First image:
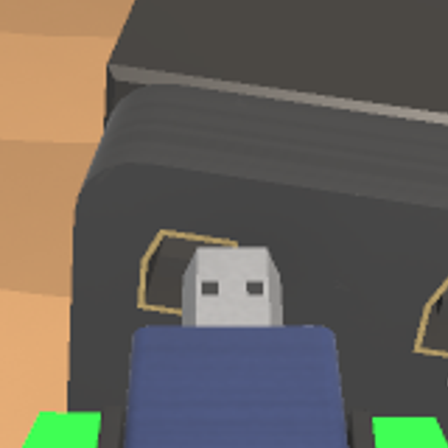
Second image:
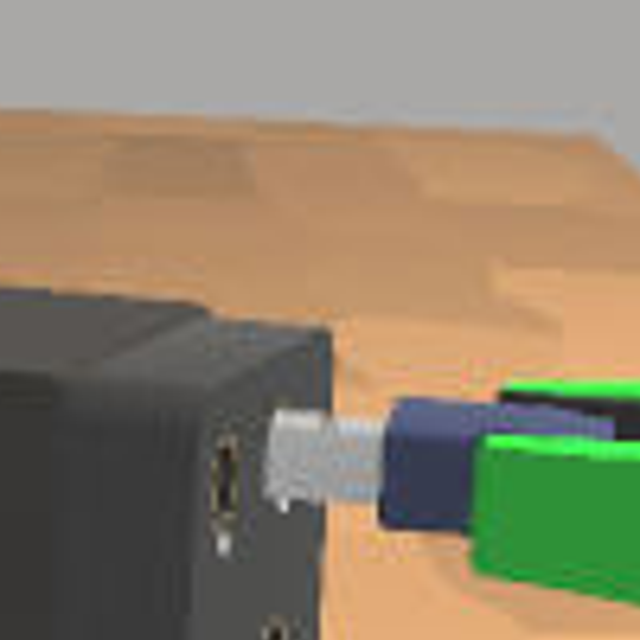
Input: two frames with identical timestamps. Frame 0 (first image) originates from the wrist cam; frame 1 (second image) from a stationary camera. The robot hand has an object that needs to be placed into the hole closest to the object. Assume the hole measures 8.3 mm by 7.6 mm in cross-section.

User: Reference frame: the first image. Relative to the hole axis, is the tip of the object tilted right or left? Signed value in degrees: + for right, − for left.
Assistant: -7
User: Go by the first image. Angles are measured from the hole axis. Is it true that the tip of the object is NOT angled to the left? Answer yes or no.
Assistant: no
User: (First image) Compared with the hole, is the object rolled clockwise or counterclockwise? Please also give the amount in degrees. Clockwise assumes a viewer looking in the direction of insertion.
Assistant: counterclockwise, 6°
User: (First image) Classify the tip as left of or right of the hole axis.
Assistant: right
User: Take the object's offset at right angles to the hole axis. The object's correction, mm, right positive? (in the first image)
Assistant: -3.2 mm
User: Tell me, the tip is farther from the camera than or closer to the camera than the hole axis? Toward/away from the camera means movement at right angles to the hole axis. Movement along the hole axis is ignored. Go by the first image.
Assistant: closer
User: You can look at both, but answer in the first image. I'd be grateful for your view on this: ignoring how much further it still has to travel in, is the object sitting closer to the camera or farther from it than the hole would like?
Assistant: closer
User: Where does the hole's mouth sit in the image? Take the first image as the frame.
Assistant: (193, 276)
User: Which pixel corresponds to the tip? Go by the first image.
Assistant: (231, 282)
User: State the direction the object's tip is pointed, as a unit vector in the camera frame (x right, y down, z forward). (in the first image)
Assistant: [0.01, -0.63, 0.78]
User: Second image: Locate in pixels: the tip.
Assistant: (270, 451)
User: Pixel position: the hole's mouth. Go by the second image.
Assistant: (224, 480)
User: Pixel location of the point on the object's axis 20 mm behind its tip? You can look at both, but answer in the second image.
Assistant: (465, 467)
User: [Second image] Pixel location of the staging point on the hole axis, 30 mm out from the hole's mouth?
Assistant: (512, 509)
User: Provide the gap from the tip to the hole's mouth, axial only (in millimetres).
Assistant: 3.8 mm
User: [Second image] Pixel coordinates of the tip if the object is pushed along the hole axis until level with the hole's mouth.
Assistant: (234, 448)
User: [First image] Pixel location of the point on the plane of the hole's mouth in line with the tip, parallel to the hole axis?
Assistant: (236, 256)
